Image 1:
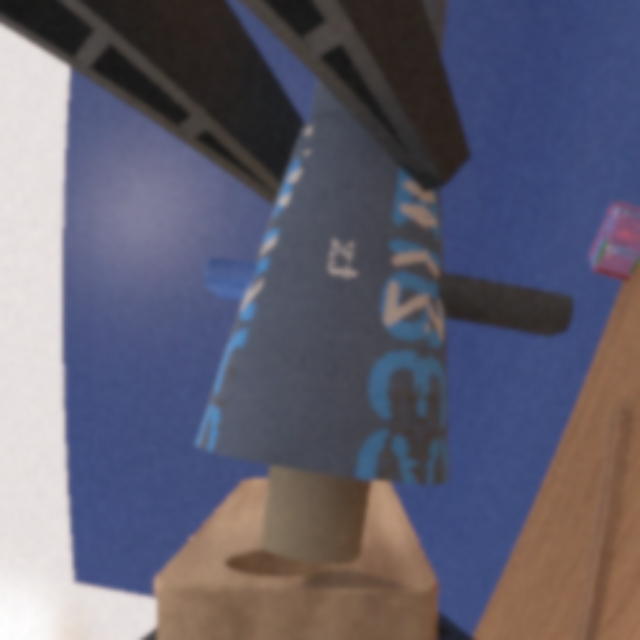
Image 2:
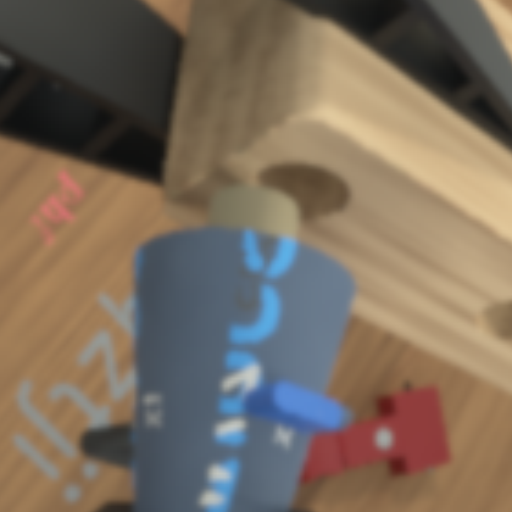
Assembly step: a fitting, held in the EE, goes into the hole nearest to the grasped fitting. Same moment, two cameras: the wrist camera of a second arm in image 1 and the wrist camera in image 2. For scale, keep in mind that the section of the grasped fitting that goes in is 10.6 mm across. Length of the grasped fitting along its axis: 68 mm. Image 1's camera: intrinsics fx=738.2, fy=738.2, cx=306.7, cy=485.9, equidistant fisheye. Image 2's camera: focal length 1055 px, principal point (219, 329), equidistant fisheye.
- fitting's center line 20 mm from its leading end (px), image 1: (337, 359)

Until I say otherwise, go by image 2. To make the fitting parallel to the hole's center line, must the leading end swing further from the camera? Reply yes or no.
yes

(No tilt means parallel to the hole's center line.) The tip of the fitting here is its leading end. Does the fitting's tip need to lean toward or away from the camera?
It needs to lean away from the camera.
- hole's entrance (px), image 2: (298, 193)
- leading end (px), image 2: (255, 205)

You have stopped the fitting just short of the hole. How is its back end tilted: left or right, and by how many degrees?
Left, 3°
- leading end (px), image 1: (309, 551)
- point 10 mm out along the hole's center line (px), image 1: (281, 471)
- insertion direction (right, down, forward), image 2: [0.09, -0.89, 0.46]
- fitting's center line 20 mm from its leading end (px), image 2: (231, 362)
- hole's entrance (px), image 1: (281, 561)
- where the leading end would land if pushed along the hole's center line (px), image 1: (309, 571)
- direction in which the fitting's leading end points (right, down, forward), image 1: [-0.14, 0.98, 0.12]
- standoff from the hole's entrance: 2.2 mm
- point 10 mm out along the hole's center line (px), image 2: (294, 264)
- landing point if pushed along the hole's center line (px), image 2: (256, 190)
